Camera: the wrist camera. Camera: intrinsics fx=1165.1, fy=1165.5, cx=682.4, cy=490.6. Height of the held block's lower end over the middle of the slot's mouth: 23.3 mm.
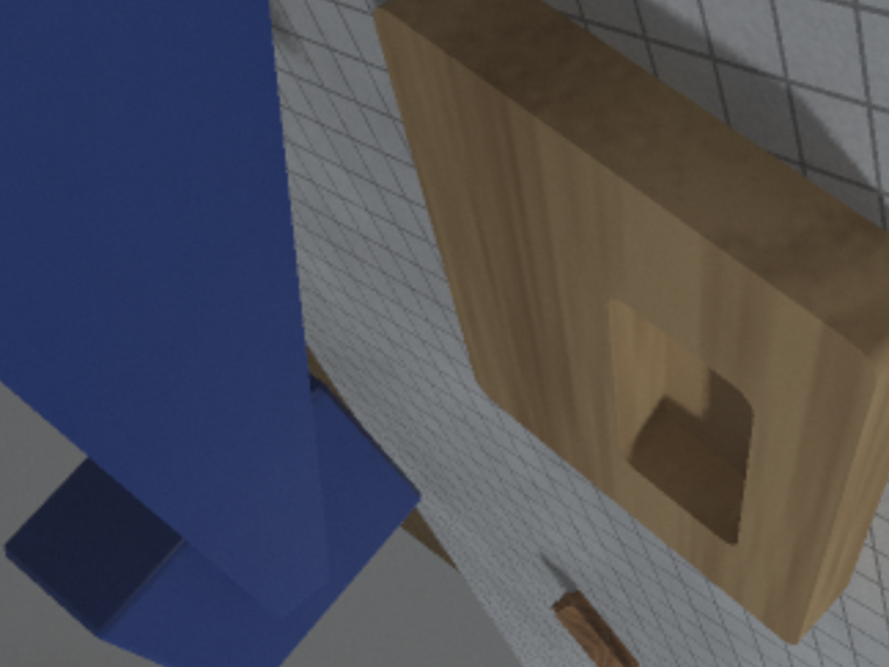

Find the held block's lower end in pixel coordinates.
[333, 411]
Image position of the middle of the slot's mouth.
[678, 434]
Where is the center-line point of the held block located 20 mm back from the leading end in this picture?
[223, 534]
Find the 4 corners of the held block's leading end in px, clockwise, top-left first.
[229, 314], [325, 384], [421, 492], [340, 432]
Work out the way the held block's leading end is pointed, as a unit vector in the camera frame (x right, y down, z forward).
[0.60, -0.77, 0.23]
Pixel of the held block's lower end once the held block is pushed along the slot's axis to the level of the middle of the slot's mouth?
[468, 297]
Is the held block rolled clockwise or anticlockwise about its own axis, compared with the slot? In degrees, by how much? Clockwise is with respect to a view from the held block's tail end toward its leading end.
2° anticlockwise
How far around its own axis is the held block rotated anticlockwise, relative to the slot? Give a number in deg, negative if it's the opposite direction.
2
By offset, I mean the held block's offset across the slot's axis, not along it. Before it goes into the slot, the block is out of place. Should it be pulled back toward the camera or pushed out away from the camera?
Pulled back
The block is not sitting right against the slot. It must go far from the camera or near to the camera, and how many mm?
Near to the camera, by 24 mm.
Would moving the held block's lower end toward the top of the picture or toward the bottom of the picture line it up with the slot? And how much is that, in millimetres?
30 mm down
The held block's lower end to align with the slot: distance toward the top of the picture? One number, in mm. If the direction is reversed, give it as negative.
-30
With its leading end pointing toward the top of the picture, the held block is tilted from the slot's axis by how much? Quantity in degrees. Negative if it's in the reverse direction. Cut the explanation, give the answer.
7
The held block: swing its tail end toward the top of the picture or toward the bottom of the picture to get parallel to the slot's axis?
Up
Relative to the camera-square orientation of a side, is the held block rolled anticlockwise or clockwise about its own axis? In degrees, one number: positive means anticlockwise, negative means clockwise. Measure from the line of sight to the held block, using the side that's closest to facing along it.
34
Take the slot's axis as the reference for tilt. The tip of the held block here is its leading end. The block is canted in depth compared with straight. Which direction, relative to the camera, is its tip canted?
Toward the camera
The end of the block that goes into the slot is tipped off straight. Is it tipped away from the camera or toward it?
toward
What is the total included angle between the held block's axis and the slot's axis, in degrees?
9
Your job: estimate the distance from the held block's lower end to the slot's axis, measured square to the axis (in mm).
38
